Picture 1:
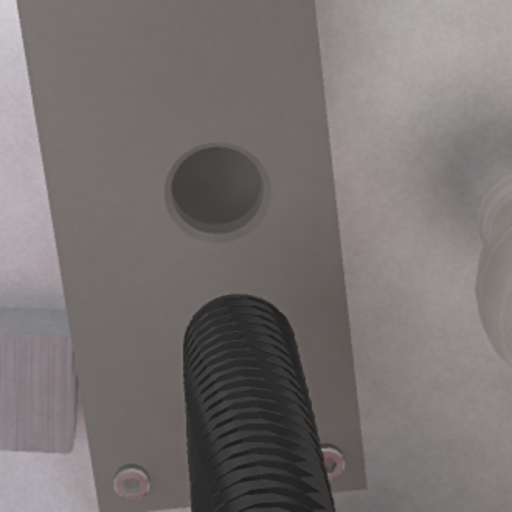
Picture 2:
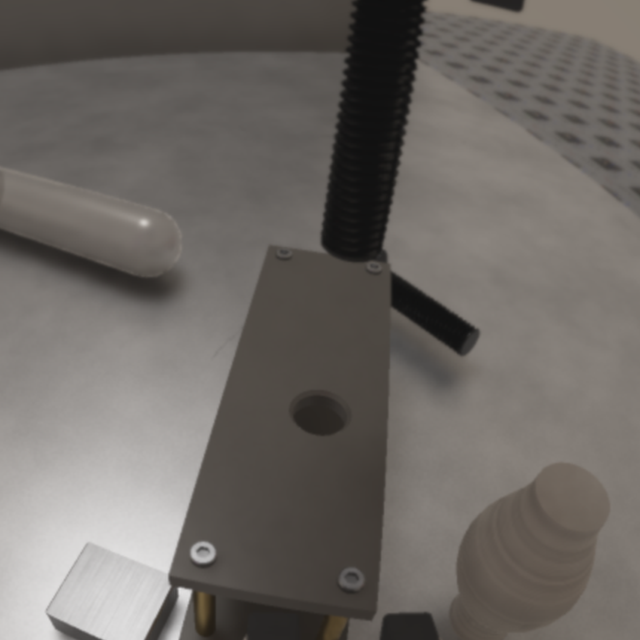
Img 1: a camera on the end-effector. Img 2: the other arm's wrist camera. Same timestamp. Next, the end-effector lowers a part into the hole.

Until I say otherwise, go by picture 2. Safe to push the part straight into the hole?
Yes. It's lined up and straight, so guide it straight in.
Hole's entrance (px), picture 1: x=217, y=193
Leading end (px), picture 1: x=238, y=343
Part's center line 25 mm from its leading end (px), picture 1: x=257, y=476
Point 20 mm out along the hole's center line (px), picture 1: x=225, y=250
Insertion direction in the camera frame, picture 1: [0.04, -0.24, 0.97]
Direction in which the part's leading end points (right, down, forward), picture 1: [0.04, -0.24, 0.97]
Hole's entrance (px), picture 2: x=320, y=412
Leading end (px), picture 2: x=350, y=246
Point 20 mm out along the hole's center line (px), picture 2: x=332, y=347
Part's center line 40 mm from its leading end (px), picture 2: x=385, y=33
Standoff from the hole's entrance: 44.9 mm
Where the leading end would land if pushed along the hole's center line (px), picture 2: x=320, y=412
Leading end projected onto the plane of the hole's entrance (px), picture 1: x=218, y=192
